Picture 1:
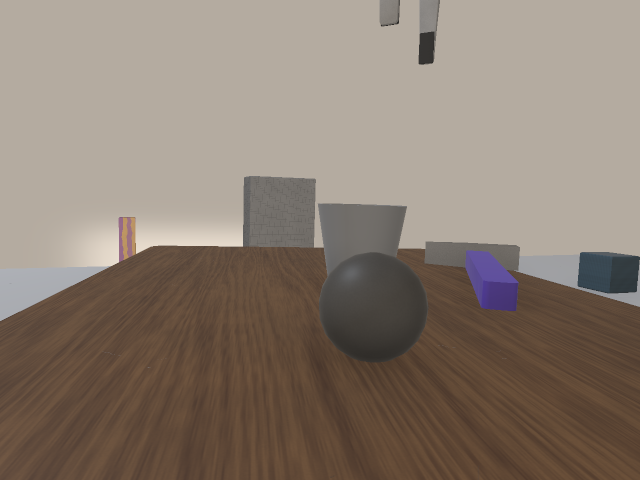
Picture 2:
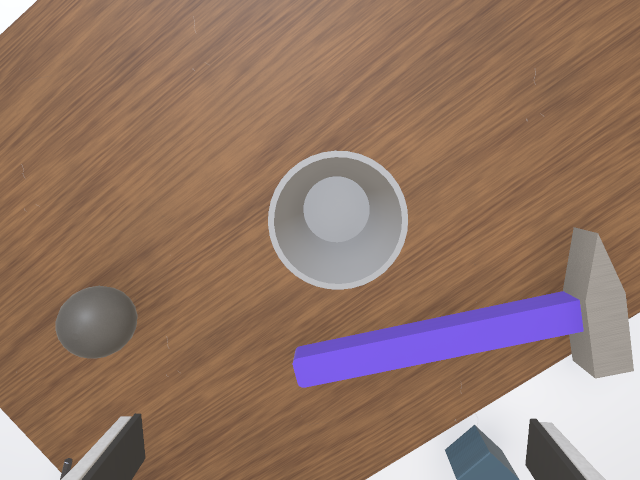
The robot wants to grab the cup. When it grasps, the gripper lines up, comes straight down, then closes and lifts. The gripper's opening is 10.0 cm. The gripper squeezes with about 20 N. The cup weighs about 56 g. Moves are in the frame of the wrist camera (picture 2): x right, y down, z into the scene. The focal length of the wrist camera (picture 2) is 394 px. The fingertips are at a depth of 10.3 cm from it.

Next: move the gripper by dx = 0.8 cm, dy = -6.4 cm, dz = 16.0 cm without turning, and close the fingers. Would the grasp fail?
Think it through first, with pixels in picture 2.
Open fingertips: (262, 222) and (412, 222)
Their height above the table: 3.6 cm
Way in: clear.
The fingers overlap it by 3.6 cm from their tips.
Width at the pads: 7.6 cm
Once gripped, the pads press on it about 5° from head-on.
Weight: about 56 g
Center of mass: (336, 214), 0.5 cm horizontally from the middle of where it's gripped
The pads can hold that.
Answer: No
